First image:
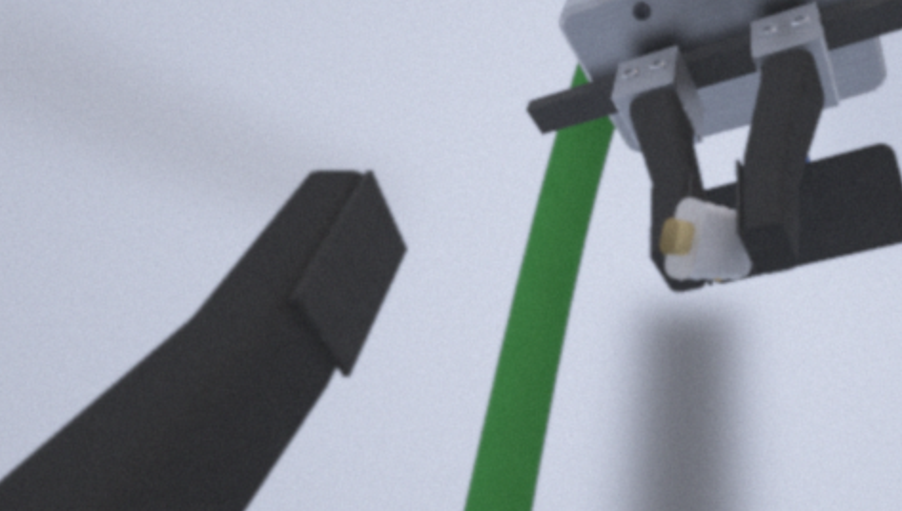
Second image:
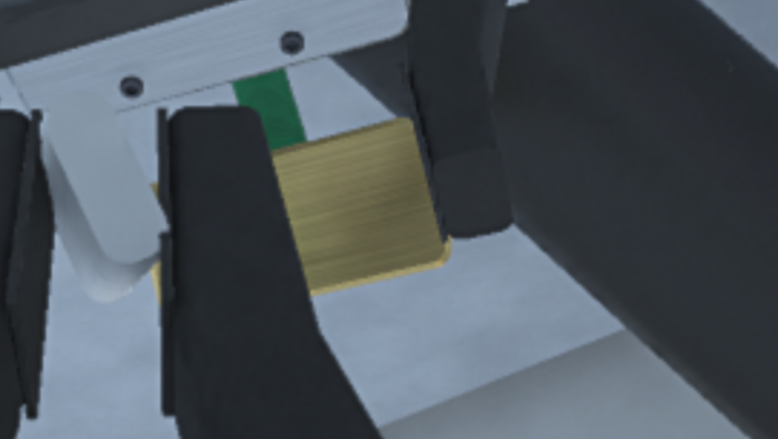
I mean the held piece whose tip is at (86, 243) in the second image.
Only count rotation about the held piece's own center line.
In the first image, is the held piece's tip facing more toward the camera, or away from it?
toward

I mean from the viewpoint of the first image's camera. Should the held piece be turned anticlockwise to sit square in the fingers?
yes

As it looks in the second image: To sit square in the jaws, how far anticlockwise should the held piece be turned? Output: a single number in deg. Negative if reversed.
-25
